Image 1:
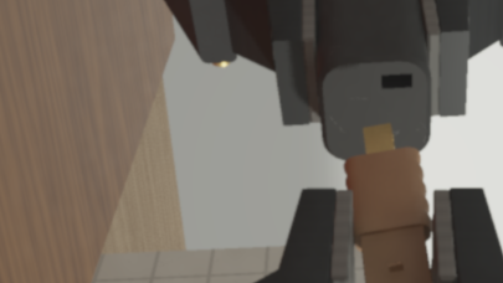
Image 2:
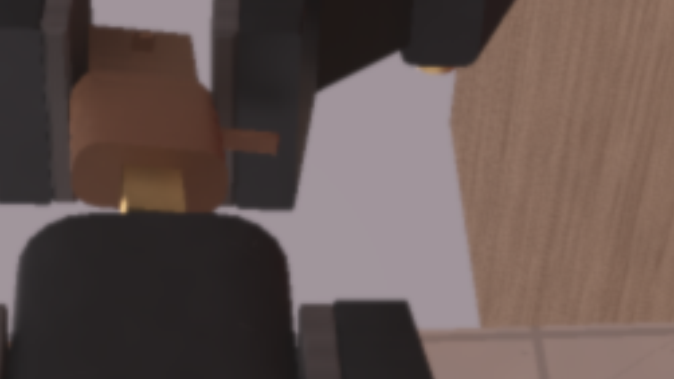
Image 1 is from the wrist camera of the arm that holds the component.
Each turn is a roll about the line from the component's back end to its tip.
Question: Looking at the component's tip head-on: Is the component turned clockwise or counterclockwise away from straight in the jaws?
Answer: clockwise
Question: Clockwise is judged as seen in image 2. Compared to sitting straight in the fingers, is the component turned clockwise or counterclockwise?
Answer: clockwise
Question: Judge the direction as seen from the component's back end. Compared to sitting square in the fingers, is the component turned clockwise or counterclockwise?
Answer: counterclockwise
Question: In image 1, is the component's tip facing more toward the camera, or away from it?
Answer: away
